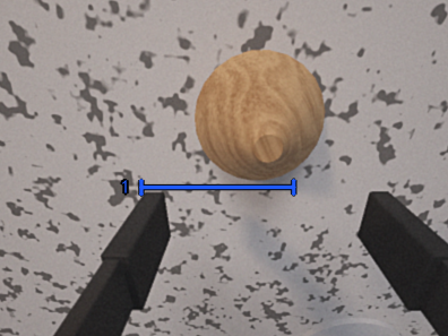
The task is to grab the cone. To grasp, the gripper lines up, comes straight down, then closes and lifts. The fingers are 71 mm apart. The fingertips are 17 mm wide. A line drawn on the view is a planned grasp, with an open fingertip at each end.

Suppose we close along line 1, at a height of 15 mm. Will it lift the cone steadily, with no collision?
No.
